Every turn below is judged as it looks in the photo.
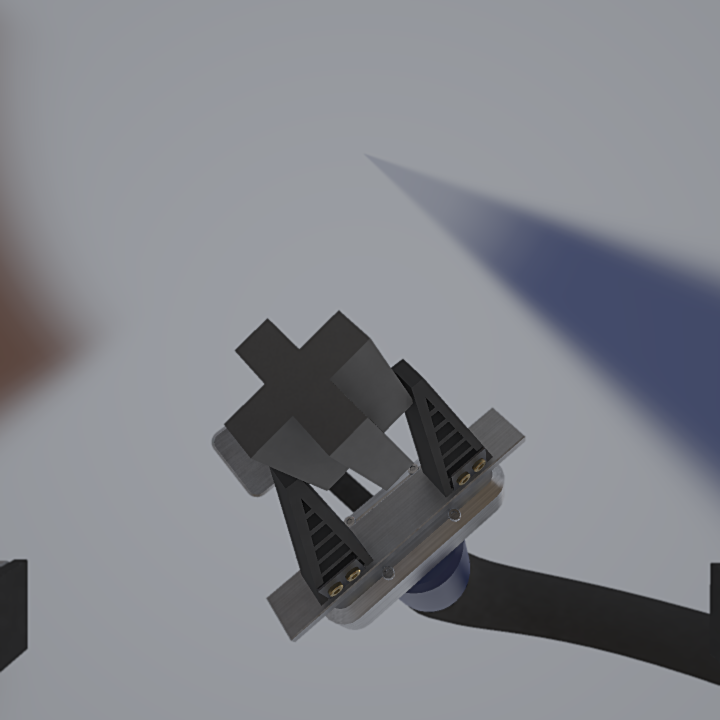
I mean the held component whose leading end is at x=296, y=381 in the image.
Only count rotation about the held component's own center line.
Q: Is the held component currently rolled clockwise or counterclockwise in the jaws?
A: counterclockwise
